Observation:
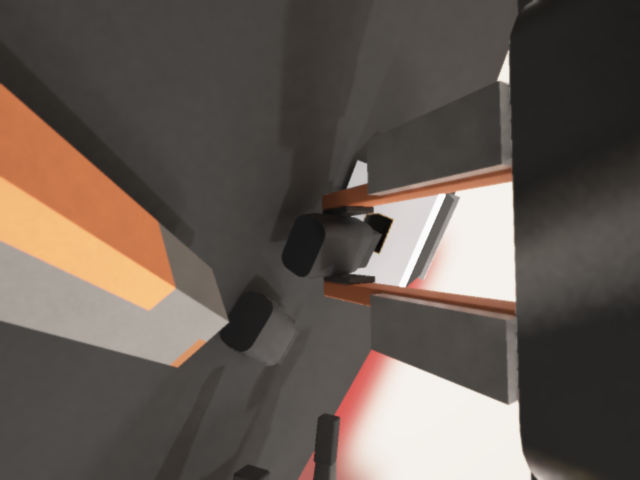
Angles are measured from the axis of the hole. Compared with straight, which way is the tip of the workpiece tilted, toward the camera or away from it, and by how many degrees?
Toward the camera, 10.3°
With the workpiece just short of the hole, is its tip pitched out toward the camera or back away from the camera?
Out toward the camera
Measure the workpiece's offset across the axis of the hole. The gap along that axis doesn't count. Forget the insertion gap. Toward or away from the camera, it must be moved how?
Toward the camera
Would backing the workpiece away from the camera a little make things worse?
Yes
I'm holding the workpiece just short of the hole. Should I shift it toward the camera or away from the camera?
I should shift it toward the camera.
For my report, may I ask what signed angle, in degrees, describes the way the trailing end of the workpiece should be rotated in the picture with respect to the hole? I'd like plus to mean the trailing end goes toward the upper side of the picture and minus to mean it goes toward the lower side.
-4.3°
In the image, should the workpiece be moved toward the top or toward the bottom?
Top
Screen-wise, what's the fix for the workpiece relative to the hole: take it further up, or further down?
Take it further up on the screen.
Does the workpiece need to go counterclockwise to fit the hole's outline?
Yes
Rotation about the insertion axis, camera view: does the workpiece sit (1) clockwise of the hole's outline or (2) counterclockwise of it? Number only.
1
